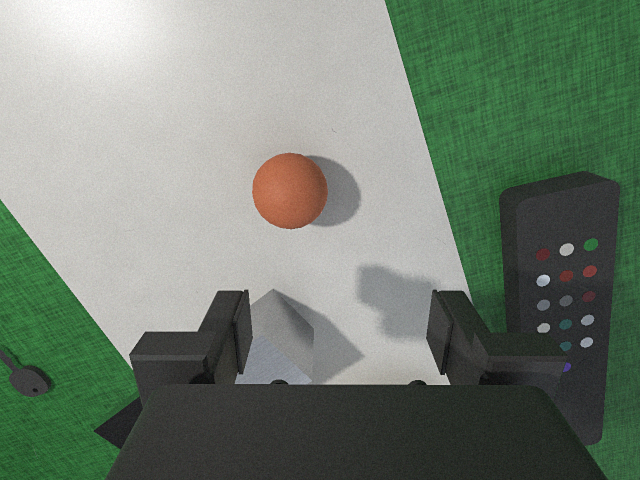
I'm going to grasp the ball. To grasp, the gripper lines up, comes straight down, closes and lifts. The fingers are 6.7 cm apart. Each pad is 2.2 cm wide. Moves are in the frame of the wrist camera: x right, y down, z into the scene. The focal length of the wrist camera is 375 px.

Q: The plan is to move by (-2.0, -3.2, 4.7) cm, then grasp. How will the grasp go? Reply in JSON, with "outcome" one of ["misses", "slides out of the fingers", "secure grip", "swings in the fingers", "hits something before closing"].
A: {"outcome": "slides out of the fingers"}

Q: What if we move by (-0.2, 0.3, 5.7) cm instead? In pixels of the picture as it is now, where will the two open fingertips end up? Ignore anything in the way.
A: (266, 297) and (393, 297)

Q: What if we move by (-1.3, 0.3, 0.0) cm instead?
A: (215, 322) and (393, 322)

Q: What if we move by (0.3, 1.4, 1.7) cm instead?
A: (265, 338) and (424, 338)

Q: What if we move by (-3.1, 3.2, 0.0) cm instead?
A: (169, 397) and (346, 398)

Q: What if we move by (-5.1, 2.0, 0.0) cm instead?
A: (114, 366) and (291, 367)

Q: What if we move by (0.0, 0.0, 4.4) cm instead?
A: (267, 296) and (403, 296)

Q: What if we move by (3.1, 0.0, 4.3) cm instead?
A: (329, 296) and (466, 297)
